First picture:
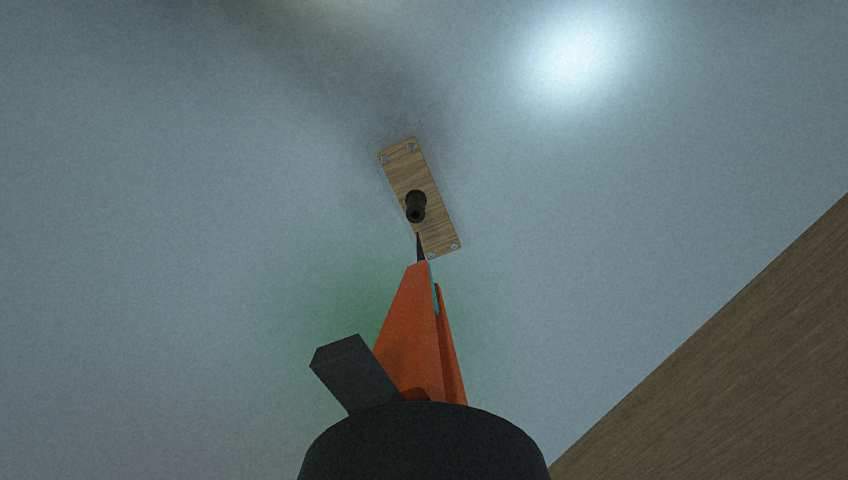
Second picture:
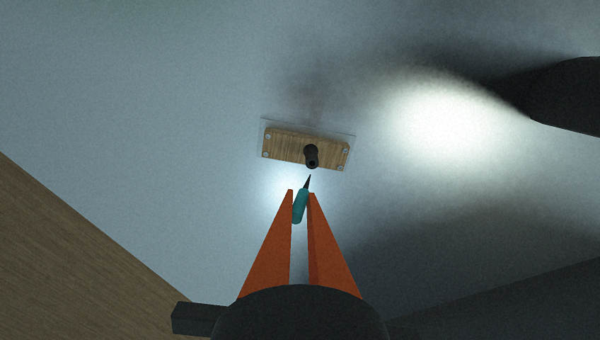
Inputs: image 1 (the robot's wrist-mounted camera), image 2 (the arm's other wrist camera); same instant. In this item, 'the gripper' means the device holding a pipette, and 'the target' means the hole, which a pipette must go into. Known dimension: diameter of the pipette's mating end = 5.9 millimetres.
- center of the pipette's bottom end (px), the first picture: (417, 232)
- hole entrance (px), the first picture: (415, 214)
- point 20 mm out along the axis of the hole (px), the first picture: (415, 224)
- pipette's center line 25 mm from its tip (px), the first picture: (420, 255)
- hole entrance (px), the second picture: (312, 163)
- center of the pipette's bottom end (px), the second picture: (310, 174)
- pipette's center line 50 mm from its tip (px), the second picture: (300, 202)
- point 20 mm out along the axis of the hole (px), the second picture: (313, 171)
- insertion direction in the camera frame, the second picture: [0.00, -0.44, 0.90]
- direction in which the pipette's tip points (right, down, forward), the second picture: [0.20, -0.40, 0.90]
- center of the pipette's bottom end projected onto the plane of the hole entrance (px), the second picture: (309, 163)
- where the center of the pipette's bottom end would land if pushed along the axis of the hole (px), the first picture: (417, 218)
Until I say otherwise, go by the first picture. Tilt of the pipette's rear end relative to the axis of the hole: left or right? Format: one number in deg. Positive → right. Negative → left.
+5
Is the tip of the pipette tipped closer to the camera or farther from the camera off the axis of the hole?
closer
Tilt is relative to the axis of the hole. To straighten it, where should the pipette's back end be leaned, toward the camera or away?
It should be leaned toward the camera.
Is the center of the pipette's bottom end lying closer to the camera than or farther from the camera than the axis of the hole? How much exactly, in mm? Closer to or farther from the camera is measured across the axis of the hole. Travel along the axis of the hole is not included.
farther, 2.8 mm
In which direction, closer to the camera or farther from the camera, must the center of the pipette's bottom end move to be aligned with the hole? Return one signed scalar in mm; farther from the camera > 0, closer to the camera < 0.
-2.8
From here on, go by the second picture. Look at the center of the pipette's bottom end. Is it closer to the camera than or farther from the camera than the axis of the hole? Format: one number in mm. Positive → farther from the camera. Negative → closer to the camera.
-0.9
